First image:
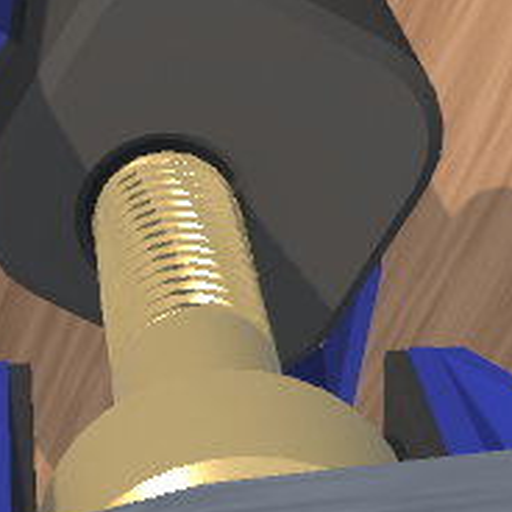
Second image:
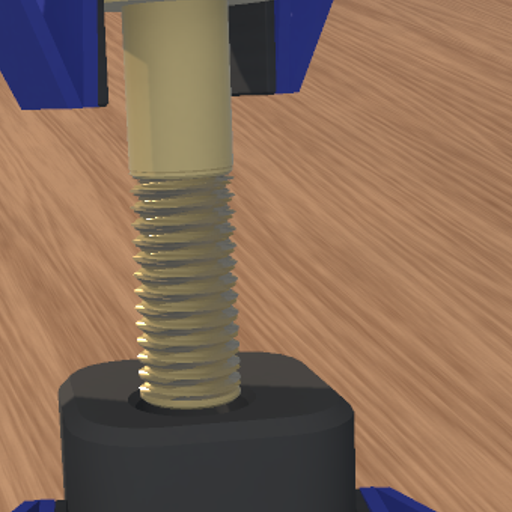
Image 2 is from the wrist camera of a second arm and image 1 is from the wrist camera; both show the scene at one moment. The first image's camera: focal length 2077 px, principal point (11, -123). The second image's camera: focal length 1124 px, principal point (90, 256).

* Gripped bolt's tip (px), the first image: (165, 216)
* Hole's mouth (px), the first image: (165, 217)
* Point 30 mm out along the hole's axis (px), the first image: (212, 463)
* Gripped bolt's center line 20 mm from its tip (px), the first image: (194, 367)
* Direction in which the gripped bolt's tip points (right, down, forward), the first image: [-0.01, -0.28, 0.96]
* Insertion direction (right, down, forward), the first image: [-0.01, -0.28, 0.96]
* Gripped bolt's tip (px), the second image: (190, 395)
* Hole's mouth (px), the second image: (191, 397)
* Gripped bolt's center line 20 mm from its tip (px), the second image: (181, 188)
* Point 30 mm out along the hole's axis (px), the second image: (178, 81)
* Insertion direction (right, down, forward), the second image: [0.05, 0.99, 0.16]
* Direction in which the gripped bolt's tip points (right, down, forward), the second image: [0.05, 0.99, 0.16]
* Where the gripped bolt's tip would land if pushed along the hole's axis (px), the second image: (190, 396)
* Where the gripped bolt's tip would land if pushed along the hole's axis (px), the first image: (165, 215)
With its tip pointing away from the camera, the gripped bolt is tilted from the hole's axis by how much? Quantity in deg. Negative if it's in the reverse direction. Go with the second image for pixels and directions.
0.0
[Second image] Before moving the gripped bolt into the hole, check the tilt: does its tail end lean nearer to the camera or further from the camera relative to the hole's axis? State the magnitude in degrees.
0.0°
